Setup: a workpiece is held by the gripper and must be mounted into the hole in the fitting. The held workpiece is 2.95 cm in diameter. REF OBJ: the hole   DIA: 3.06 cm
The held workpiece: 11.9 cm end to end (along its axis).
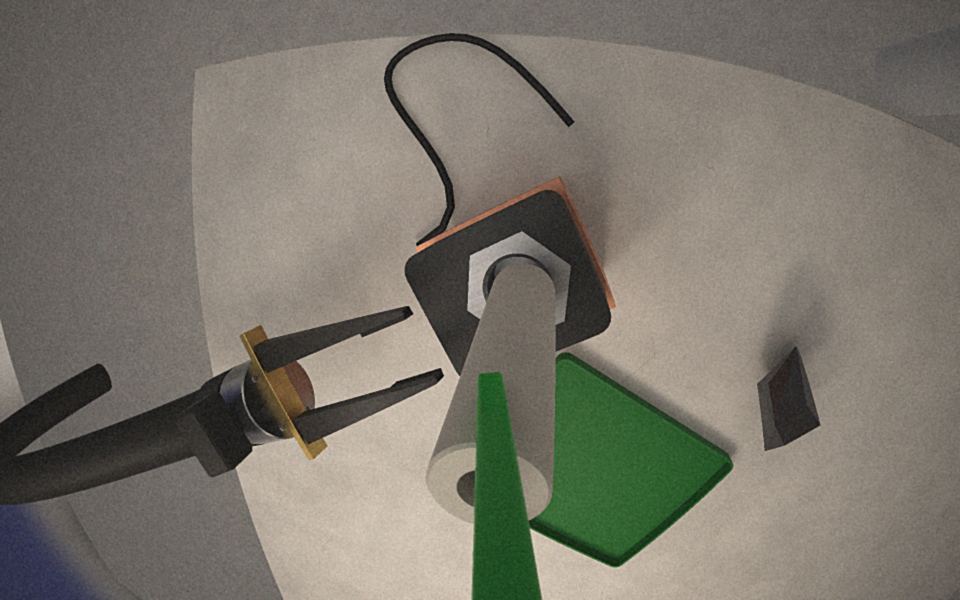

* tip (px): [523, 293]
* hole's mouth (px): [517, 288]
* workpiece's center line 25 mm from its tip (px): [519, 316]
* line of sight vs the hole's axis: 17 degrees
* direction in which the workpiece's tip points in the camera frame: [0.15, -0.39, 0.91]
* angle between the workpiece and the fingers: 10 degrees
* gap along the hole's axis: 9 mm
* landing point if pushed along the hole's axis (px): [525, 288]
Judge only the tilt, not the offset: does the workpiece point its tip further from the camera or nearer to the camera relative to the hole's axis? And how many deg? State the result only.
5 degrees nearer
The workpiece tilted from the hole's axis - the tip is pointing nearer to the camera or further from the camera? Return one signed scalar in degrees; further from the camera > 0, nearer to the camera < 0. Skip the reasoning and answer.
-5
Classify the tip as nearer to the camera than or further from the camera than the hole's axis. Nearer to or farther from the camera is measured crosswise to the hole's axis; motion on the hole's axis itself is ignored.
nearer
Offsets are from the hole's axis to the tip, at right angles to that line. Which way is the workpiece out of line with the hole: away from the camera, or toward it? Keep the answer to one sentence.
It is out of line toward the camera.
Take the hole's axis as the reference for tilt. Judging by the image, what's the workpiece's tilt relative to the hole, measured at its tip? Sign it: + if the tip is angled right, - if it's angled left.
-4°
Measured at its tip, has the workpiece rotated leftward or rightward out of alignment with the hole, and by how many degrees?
Leftward, 4°
